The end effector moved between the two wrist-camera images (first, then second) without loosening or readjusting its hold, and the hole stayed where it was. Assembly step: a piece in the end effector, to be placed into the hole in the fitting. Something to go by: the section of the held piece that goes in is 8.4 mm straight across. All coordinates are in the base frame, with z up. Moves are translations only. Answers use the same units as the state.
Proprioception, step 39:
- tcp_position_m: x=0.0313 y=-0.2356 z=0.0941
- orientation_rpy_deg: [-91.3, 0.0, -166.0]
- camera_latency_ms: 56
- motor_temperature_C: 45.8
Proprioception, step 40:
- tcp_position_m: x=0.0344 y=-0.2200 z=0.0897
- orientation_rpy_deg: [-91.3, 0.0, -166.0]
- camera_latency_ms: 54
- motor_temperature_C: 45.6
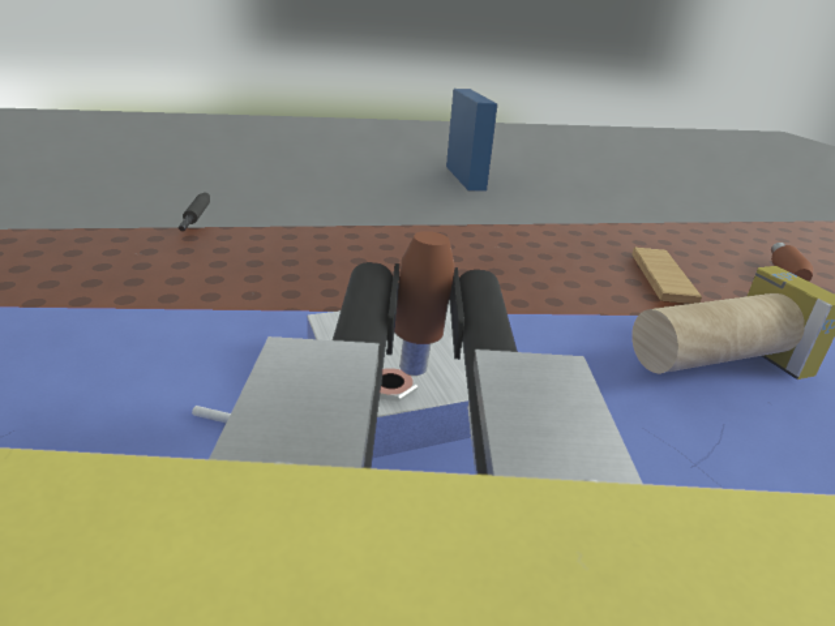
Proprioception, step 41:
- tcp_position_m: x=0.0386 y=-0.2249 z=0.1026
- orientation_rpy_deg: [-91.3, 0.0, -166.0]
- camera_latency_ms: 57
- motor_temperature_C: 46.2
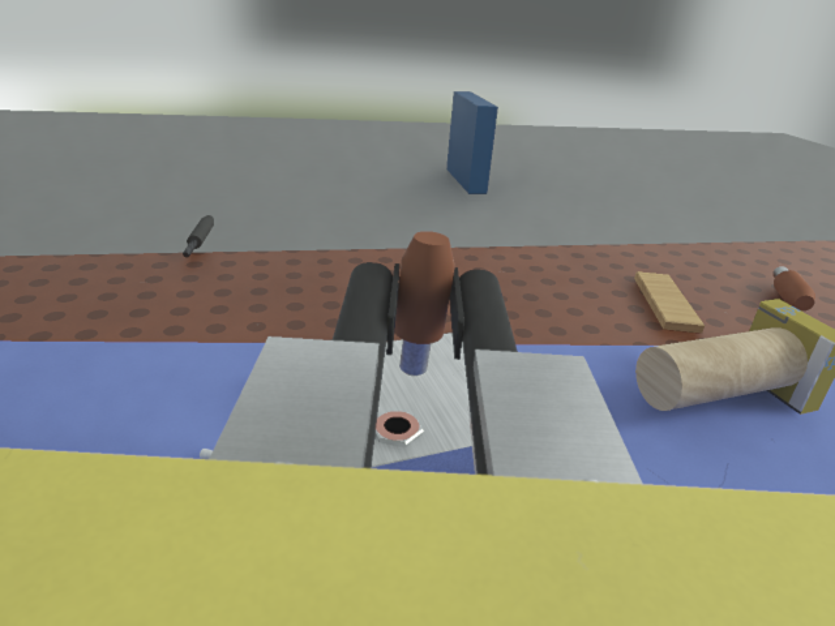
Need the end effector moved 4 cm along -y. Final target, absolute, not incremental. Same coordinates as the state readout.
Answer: x=0.0386 y=-0.2649 z=0.1026

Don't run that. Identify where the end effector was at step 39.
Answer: x=0.0313 y=-0.2356 z=0.0941
